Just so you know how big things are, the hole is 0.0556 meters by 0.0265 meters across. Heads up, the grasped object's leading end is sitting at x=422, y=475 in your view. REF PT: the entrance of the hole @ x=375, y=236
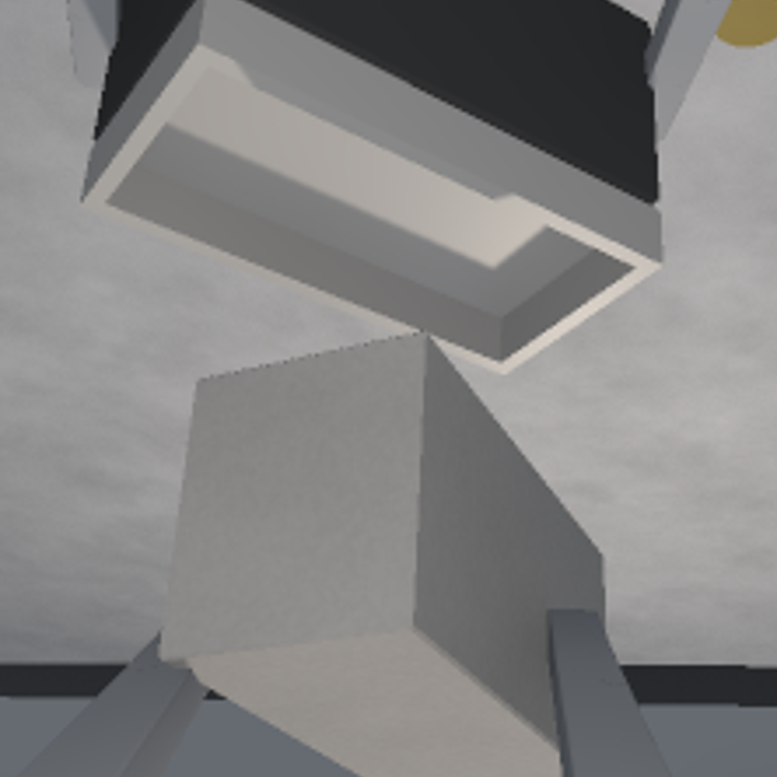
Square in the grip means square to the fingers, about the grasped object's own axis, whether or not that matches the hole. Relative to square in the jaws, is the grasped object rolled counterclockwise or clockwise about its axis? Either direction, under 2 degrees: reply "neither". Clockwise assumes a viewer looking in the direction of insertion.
counterclockwise

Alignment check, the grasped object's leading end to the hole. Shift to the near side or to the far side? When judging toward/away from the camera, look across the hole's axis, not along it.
near side

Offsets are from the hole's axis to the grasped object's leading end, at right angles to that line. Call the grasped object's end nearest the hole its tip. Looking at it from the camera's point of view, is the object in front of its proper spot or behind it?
behind

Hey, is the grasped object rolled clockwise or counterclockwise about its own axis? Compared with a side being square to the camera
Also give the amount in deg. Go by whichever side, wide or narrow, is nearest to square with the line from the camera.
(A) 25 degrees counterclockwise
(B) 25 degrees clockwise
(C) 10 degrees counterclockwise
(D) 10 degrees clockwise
A

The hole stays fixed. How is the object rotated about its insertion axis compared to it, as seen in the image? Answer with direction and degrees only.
clockwise 32 degrees
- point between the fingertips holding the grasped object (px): x=391, y=621
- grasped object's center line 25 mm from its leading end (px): x=412, y=687
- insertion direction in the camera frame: [0.04, -0.88, 0.48]
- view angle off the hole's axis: 53 degrees
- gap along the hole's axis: 24.8 mm
